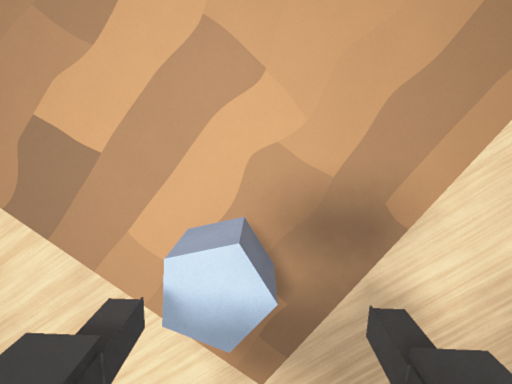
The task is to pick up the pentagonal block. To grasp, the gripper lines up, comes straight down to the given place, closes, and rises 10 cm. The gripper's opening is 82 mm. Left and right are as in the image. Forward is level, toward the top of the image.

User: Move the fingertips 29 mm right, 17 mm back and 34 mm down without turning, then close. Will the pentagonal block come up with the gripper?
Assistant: No

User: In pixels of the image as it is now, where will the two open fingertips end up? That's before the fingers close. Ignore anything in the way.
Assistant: (231, 302) and (397, 308)

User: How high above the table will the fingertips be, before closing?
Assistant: 21 mm
